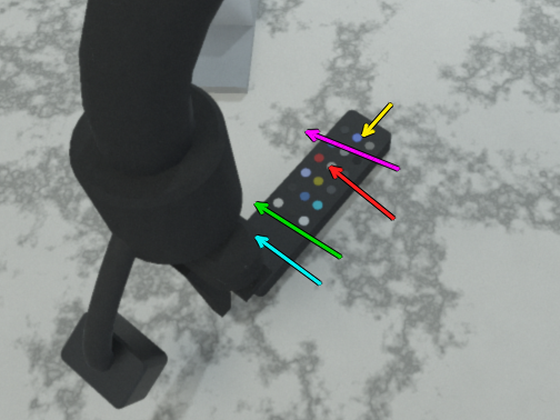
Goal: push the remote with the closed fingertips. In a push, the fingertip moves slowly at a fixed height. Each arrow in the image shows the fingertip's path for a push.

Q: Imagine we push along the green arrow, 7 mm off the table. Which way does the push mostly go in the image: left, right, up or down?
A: left

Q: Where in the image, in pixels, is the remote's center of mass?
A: [308, 197]

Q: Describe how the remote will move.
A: It slides, and turns clockwise by about 35° (seen from above).
